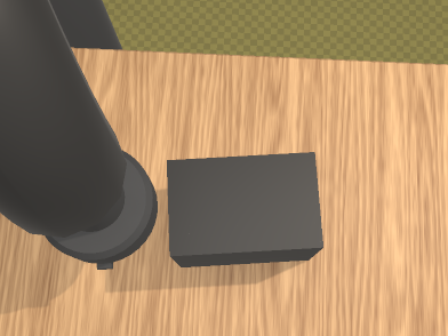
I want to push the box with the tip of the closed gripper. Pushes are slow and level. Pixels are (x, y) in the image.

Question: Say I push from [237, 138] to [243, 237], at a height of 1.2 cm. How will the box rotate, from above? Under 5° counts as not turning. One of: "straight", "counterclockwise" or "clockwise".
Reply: straight
